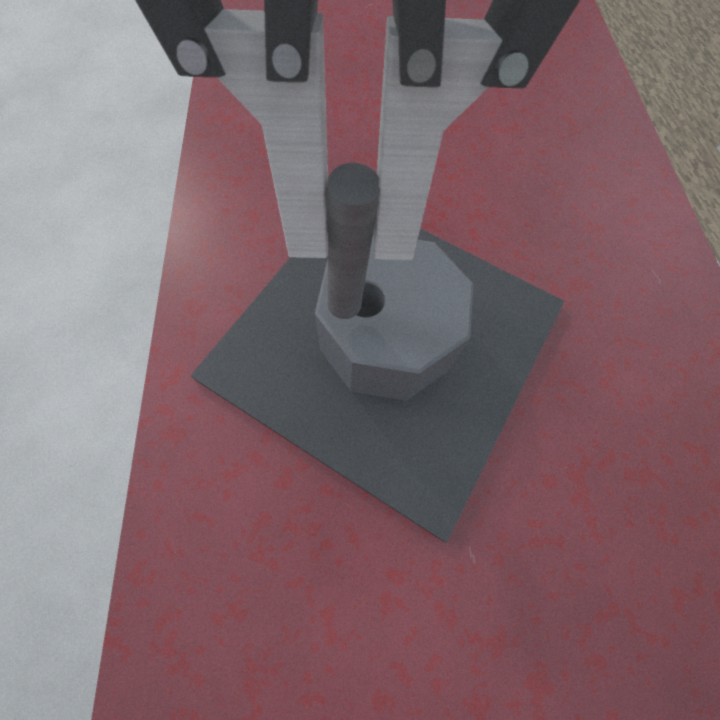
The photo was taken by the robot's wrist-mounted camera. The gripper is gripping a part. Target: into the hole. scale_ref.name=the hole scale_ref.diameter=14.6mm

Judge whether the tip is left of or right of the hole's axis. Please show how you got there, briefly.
Tip at (344, 304), hole at (365, 298)
Gap along the axis ≈ 8.0 mm
Pushed straight in, it lands at (344, 315)
Its miss has a component of 20.2 px left
Scale that way ≈ 2.79 px/mm
Offset = 20.2 / 2.79 = 7.2 mm
Answer: left
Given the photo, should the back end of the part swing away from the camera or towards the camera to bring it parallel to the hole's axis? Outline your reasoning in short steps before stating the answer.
If it were straight, the part would be seen about 30° from end-on
It's seen about 28° from end-on
Its back end leans 30 - 28 = 2° towards the camera, so its tip points away from the camera
Answer: away
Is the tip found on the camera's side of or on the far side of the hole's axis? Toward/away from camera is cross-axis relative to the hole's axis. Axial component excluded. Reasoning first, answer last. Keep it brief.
Tip at (344, 304), hole at (365, 298)
Gap along the axis ≈ 8.0 mm
Pushed straight in, it lands at (344, 315)
Its miss has a component of 17.6 px towards the camera
Scale that way ≈ 2.44 px/mm
Offset = 17.6 / 2.44 = 7.2 mm
Answer: camera's side
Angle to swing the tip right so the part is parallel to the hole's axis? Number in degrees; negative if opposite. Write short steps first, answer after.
Tip at (344, 304)
50 mm back along its center line: (353, 197)
If it were straight, that would be at (343, 189)
The difference has a component of 10.5 px right
At about 4.54 px/mm, that's 10.5 / 4.54 = 2.3 mm
Its back end leans asin(2.3 / 50) = 3° that way, so its tip points left
Answer: 3
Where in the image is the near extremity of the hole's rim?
(364, 316)
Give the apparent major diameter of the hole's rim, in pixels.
40 px
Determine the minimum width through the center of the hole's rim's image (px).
35 px
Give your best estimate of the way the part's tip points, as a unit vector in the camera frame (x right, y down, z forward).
[-0.08, 0.34, 0.94]
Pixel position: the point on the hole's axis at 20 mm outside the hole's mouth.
(368, 265)
